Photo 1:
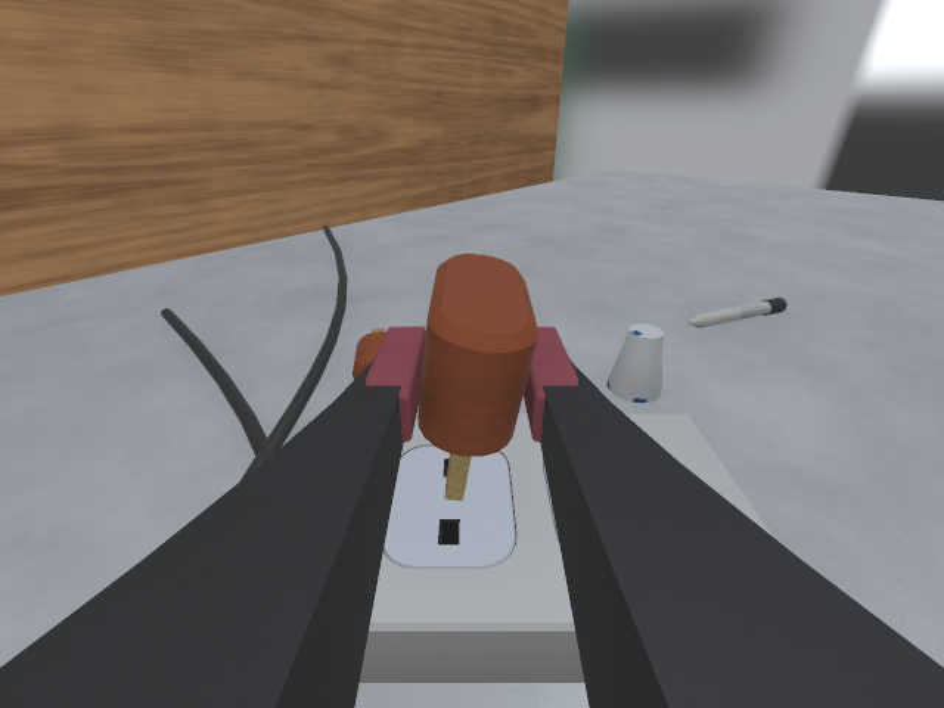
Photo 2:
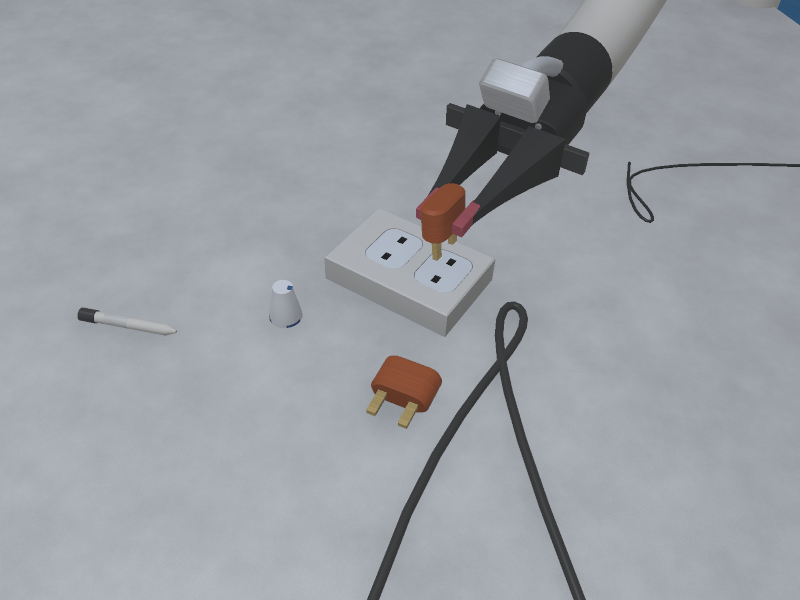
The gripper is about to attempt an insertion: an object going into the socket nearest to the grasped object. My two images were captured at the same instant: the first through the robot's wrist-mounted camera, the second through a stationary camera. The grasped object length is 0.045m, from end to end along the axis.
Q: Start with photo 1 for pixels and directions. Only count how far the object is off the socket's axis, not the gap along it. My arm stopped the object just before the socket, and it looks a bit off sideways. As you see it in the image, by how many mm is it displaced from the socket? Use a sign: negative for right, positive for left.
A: -2 mm
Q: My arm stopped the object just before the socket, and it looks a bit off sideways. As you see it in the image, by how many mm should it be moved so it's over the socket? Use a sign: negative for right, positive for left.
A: +2 mm
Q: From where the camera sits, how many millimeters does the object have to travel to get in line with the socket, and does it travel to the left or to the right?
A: 2 mm, to the left
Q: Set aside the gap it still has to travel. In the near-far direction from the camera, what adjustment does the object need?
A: Move it farther from the camera.
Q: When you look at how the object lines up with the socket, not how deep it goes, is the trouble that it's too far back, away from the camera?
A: No
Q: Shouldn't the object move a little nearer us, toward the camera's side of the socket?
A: No
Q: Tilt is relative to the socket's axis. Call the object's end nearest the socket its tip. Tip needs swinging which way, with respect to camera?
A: Toward the camera.
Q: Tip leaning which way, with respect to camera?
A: Away from the camera.
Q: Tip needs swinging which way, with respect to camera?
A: Toward the camera.
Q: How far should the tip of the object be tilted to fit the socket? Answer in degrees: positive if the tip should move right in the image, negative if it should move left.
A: +8°
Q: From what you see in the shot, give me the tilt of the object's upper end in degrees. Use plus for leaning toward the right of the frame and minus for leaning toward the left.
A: 8°
